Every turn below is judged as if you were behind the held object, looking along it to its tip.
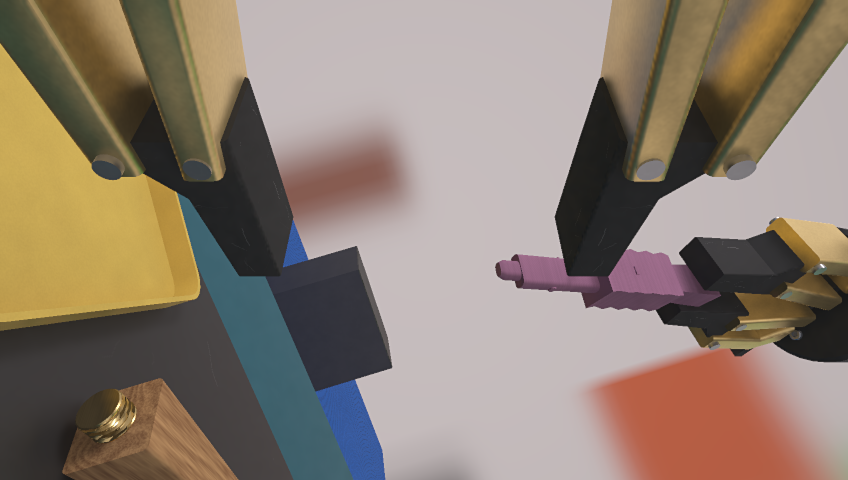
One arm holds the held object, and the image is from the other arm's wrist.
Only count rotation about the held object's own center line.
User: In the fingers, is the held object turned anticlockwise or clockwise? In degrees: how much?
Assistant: 12° anticlockwise

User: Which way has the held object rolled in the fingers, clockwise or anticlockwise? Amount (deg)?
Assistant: 12° anticlockwise
